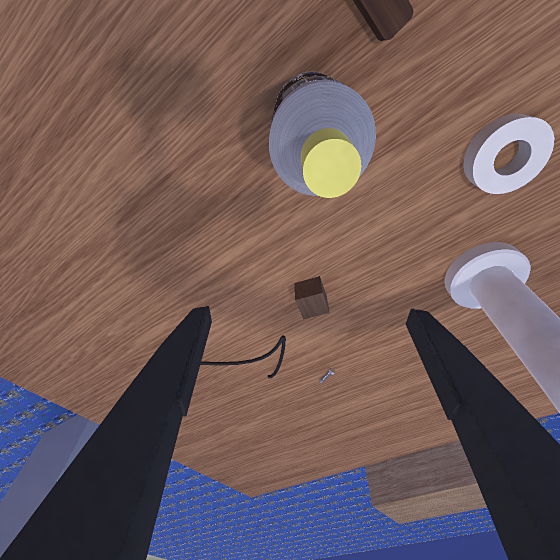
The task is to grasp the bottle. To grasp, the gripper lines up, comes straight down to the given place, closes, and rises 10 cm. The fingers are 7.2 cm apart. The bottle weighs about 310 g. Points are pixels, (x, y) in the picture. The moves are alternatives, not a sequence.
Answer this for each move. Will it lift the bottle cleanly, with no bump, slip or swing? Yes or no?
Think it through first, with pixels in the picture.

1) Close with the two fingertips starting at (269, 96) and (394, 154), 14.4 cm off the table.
Way in: clear.
The fingers overlap it by 2.3 cm from their tips.
They meet a corner or a slope.
That's too steep for friction to hold.
Answer: No

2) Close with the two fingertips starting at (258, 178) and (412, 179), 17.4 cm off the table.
Way in: clear.
Between the pads: nothing. They close 0.7 cm short of it.
Answer: No

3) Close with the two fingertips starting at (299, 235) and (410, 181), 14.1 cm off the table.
Way in: clear.
Between the pads: nothing. They close 1.9 cm to the side of it.
Answer: No

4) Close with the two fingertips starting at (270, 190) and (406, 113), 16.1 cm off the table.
Way in: clear.
The fingers overlap it by 0.6 cm from their tips.
Width at the pads: 2.7 cm
Once gripped, the pads press on it head-on.
Weight: about 310 g
Center of mass: (315, 128), 0.5 cm horizontally from the middle of where it's gripped
The pads can hold that.
Answer: Yes

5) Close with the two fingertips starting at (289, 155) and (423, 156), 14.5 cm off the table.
Way in: clear.
The fingers overlap it by 2.2 cm from their tips.
Width at the pads: 3.0 cm
Once gripped, the pads press on it head-on.
Weight: about 310 g
Center of mass: (315, 128), 0.1 cm horizontally from the middle of where it's gripped
The pads can hold that.
Answer: Yes

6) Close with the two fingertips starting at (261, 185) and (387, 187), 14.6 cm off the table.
Way in: clear.
The fingers overlap it by 2.1 cm from their tips.
They meet a corner or a slope.
That's too steep for friction to hold.
Answer: No
